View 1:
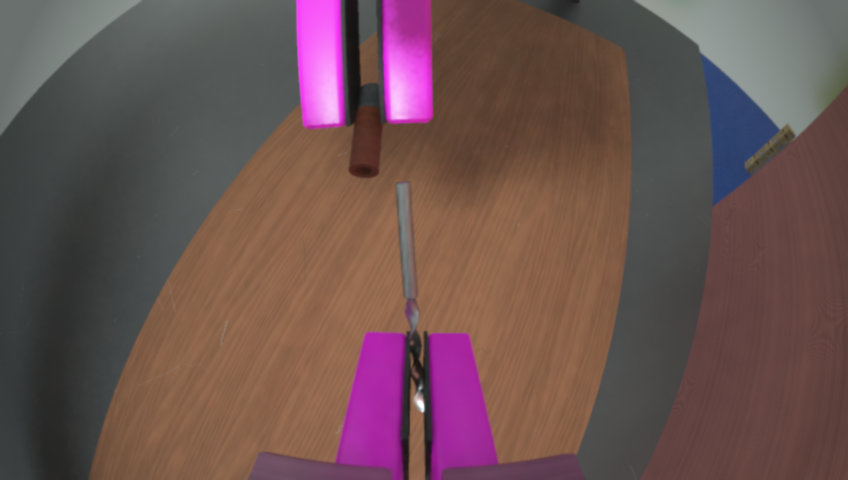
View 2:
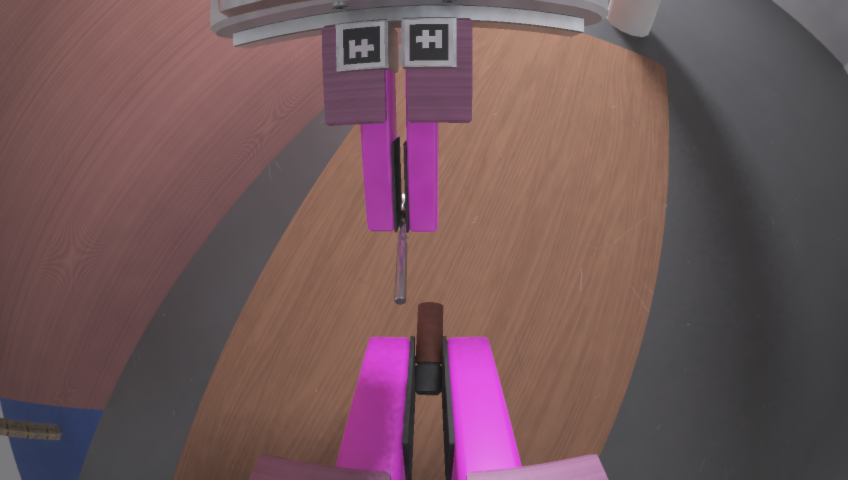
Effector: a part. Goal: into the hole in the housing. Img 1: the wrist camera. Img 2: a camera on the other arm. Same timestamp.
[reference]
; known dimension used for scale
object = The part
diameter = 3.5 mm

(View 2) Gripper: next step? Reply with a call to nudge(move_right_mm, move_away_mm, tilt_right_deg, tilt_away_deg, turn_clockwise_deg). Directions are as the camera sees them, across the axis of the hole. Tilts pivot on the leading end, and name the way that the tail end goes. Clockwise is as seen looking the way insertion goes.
nudge(8.5, -2.6, 2, -24, 0)
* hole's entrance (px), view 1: x=363, y=171
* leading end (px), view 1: x=402, y=182
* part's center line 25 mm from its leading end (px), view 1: x=410, y=291
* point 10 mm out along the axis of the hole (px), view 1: x=360, y=214
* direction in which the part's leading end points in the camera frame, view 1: [-0.06, -0.99, -0.10]
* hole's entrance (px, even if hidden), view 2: x=430, y=306
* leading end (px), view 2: x=400, y=301
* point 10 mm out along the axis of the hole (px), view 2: x=431, y=272
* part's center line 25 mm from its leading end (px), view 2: x=402, y=246
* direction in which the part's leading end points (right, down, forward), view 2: [0.03, 0.57, -0.82]
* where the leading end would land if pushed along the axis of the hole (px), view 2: x=399, y=307
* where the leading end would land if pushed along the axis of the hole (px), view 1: x=403, y=175
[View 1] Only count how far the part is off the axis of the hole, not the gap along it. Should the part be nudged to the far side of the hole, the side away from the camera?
No
